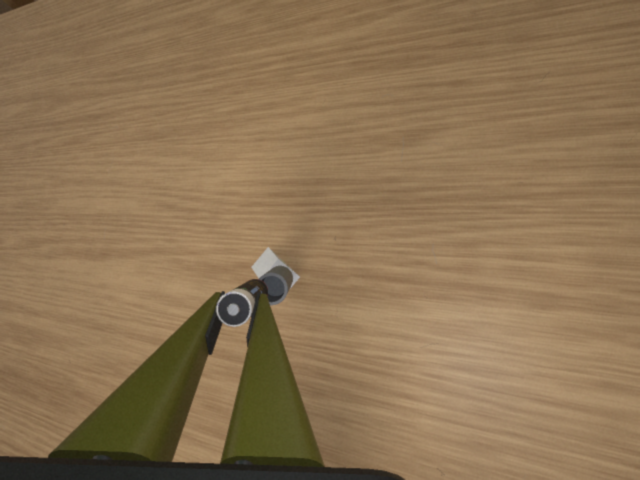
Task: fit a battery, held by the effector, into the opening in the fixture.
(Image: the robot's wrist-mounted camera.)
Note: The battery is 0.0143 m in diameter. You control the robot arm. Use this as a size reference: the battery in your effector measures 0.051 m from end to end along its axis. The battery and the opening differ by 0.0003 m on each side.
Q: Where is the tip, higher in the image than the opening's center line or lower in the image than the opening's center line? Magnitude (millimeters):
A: 0.8 mm lower
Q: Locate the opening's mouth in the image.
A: [271, 289]
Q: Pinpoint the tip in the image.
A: [255, 291]
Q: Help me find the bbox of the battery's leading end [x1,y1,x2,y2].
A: [242, 278, 268, 304]
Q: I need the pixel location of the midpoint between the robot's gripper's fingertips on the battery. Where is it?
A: [242, 300]
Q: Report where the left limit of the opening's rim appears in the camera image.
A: [258, 289]
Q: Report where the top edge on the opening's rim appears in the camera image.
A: [271, 275]
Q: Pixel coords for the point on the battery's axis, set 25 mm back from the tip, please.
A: [246, 299]
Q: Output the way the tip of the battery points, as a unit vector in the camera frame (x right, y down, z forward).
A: [-0.01, 0.01, 1.00]
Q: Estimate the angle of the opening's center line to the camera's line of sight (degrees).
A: 10.6
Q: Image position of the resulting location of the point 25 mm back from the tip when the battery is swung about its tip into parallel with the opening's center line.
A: [246, 299]
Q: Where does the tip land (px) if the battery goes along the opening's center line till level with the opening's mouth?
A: [256, 290]
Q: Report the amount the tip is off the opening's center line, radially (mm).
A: 8.3
